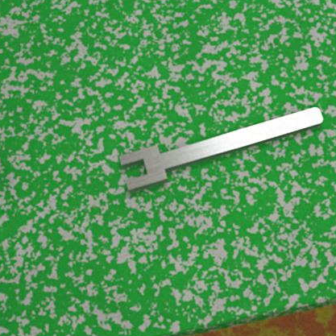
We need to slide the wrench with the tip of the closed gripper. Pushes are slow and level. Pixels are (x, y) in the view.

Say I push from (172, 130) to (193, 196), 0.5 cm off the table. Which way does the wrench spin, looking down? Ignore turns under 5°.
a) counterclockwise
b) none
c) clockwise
a
